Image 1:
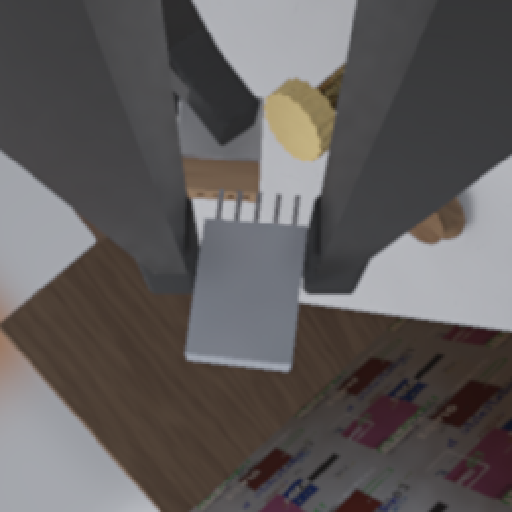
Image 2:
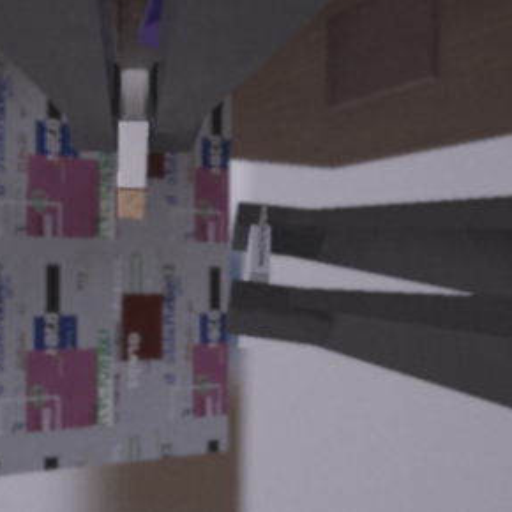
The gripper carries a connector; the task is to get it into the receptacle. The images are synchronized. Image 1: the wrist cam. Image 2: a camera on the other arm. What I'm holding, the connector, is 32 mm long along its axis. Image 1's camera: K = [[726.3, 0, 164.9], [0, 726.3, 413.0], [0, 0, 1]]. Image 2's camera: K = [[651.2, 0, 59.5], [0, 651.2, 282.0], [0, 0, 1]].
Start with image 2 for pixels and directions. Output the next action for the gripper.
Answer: Swing the connector's rear end 4° away from the camera, pivoting on its tip. Twist it 8° clockwise, as seen from its rear end. Shift the connector 30.2 mm left and 9.8 mm towards the camera. Then guide it straight in.
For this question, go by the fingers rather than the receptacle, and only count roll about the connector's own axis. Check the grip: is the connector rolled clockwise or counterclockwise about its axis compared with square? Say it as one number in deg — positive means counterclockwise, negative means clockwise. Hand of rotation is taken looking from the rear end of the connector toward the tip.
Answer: 0
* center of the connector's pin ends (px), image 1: (259, 193)
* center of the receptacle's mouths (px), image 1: (216, 195)
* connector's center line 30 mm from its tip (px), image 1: (239, 350)
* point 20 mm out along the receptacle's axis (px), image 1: (211, 279)
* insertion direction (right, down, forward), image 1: [0.06, -0.99, 0.14]
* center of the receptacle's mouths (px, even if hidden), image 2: (131, 191)
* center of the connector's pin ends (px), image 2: (264, 225)
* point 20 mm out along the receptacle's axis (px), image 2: (129, 258)
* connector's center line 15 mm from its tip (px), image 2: (256, 274)
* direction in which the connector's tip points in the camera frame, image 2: [-0.07, -0.76, -0.64]
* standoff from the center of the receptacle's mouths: 13.5 mm
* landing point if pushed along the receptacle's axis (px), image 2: (274, 177)
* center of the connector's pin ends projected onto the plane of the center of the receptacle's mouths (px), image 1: (262, 125)
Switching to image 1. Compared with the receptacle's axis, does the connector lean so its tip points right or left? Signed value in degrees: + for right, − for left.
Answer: +4
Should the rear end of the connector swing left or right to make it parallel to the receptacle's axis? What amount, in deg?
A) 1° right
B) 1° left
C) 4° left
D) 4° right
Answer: D
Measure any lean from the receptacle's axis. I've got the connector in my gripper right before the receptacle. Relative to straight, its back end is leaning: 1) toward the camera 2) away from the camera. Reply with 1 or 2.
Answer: 1
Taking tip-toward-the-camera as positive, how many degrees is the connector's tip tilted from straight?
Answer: -2 degrees
